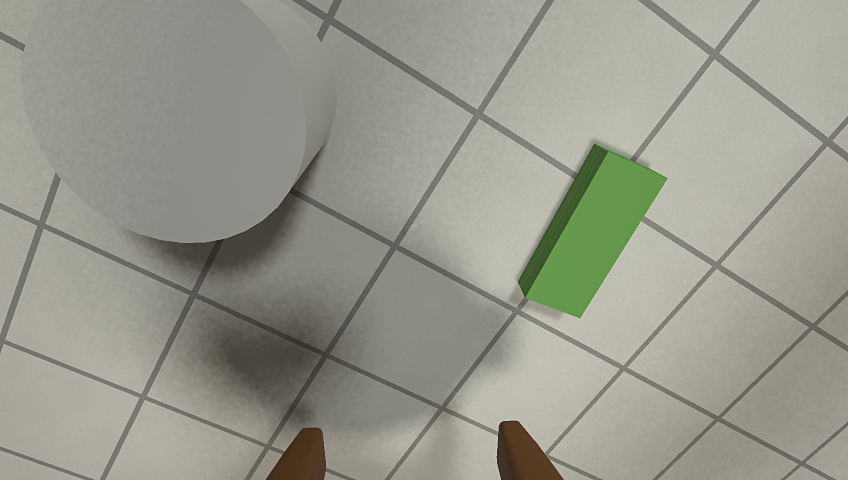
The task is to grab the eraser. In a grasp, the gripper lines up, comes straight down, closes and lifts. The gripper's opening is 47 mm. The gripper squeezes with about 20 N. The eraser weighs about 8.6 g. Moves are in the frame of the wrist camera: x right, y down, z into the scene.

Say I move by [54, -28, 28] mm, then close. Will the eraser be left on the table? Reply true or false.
true

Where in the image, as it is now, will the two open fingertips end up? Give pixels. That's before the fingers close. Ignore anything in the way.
[507, 324] and [648, 320]

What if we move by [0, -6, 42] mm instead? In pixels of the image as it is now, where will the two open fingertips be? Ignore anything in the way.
[348, 382] and [480, 378]
